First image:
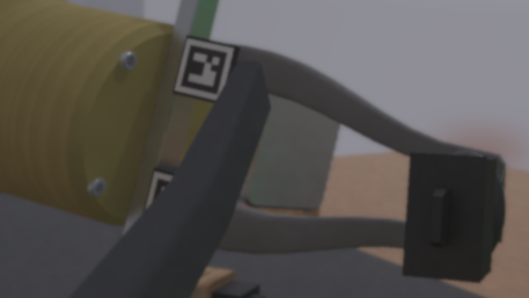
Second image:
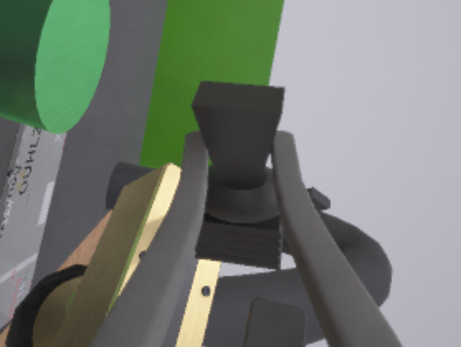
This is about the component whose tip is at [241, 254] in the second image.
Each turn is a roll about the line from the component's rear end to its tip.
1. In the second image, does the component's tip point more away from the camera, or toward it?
away
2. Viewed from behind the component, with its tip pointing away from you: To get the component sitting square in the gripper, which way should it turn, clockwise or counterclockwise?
counterclockwise
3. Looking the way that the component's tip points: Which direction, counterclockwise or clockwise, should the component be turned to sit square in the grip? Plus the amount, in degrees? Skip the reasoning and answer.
counterclockwise, 9.8 deg
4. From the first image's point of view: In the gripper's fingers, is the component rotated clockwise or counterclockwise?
counterclockwise
